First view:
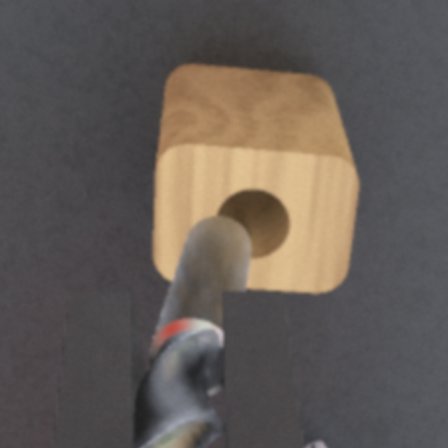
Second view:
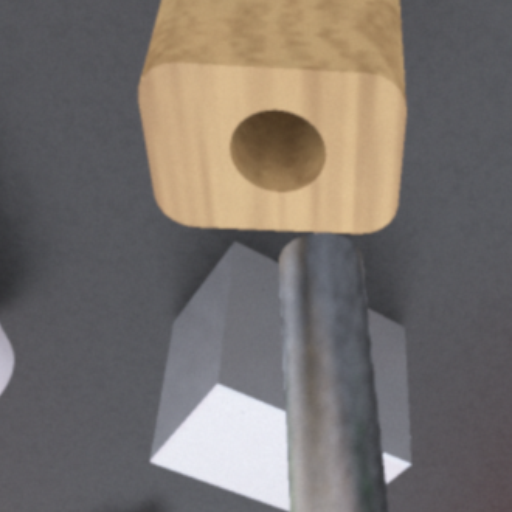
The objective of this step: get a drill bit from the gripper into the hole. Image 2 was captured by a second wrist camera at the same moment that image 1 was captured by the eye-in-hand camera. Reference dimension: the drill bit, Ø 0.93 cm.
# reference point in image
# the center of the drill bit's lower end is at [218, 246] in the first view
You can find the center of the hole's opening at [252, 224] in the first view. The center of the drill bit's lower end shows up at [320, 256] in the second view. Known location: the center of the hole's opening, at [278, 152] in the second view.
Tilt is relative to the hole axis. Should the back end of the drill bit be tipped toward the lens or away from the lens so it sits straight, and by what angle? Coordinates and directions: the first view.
Away from the lens, 7°
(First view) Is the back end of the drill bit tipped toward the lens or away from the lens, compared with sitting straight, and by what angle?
Toward the lens, 7°
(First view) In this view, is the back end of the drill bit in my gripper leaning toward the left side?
Yes
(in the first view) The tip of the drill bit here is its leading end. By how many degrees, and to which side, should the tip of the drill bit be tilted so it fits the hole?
4° to the left
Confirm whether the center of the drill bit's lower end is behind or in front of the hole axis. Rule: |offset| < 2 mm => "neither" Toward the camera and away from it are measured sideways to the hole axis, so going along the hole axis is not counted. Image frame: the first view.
In front
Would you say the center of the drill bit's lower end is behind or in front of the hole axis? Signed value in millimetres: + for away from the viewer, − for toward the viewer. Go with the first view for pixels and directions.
-3.1
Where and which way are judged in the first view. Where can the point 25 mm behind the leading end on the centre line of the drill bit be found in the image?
[204, 306]
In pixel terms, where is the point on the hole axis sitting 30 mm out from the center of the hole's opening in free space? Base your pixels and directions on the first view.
[259, 312]
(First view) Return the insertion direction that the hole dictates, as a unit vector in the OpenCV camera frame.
[-0.09, -0.55, 0.83]
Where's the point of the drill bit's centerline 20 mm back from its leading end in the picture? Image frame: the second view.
[331, 406]
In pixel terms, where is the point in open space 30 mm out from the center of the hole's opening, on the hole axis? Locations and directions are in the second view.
[262, 334]
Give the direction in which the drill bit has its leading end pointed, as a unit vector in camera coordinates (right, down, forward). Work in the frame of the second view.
[-0.10, -0.86, 0.51]
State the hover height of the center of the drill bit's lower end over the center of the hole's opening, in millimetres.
15.2
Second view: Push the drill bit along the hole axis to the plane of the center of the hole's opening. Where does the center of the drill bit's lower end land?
[323, 172]
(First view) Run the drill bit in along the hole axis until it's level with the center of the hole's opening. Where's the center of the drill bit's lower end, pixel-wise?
[218, 205]
